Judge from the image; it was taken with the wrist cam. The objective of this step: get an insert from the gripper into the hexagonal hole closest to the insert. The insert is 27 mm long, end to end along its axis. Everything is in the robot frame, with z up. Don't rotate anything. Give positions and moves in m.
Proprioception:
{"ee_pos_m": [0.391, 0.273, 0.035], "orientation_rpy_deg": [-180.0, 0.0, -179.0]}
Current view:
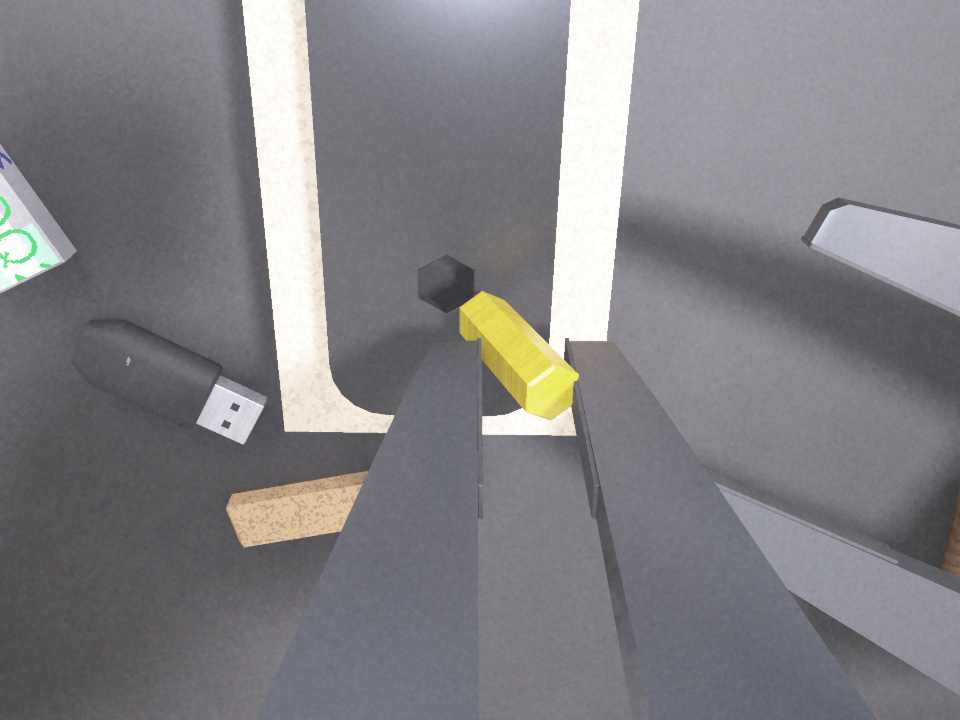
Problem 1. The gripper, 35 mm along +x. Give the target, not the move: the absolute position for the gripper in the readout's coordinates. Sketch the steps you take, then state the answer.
Now at [0.391, 0.273, 0.035]
Move by [0.035, 0.000, 0.000]
x: 0.391 + 0.035 = 0.426
y: 0.273 + 0.000 = 0.273
z: 0.035 + 0.000 = 0.035
Final answer: [0.426, 0.273, 0.035]
